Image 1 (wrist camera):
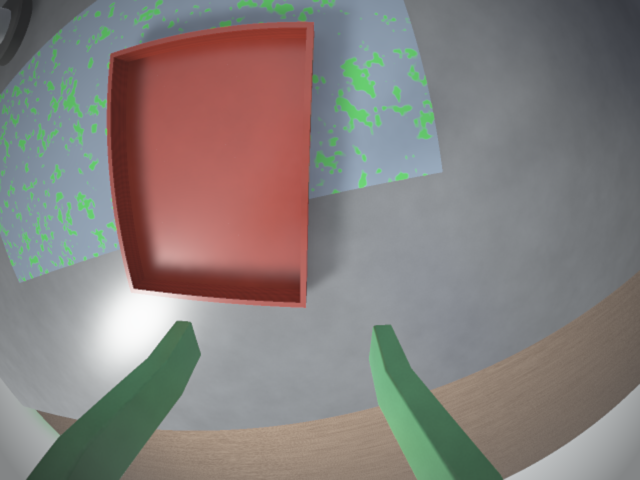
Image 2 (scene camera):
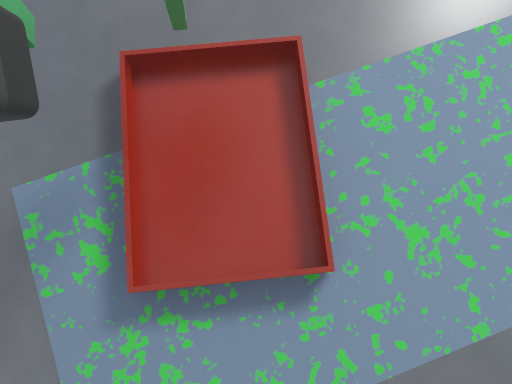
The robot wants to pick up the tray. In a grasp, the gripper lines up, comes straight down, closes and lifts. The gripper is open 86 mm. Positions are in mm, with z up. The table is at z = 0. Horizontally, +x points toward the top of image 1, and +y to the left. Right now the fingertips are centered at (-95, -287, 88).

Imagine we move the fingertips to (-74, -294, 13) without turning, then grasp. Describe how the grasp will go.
It's held firmly, and lifts cleanly.

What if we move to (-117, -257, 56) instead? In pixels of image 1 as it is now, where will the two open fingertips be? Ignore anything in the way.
(180, 330) and (310, 338)

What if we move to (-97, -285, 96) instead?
(187, 353) and (368, 359)

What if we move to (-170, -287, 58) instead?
(235, 390) and (353, 393)

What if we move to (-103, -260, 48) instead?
(183, 306) and (314, 311)
